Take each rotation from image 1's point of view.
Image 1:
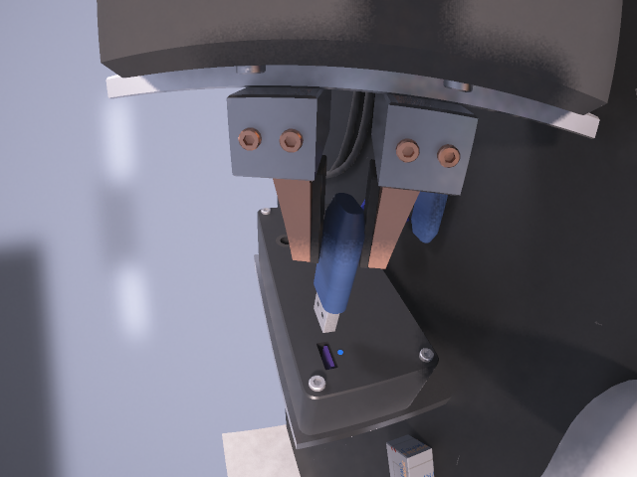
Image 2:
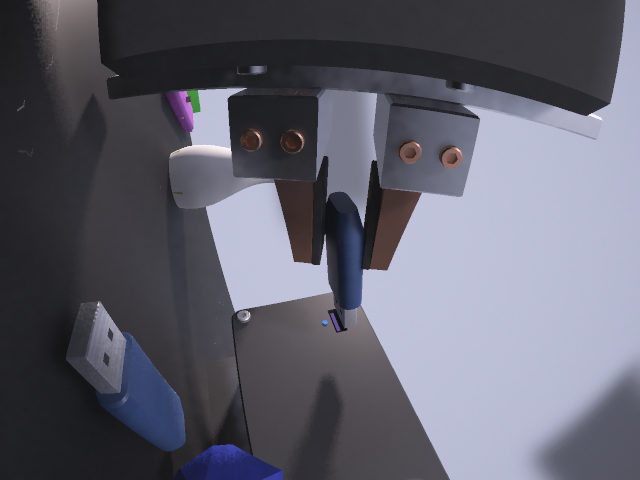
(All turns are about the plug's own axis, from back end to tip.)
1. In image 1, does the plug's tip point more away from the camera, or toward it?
Away

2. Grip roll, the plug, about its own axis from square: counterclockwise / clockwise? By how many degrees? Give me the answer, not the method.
Counterclockwise, 23°

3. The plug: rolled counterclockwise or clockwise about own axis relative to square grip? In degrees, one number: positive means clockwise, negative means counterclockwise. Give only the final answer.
-23

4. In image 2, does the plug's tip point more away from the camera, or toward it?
Away
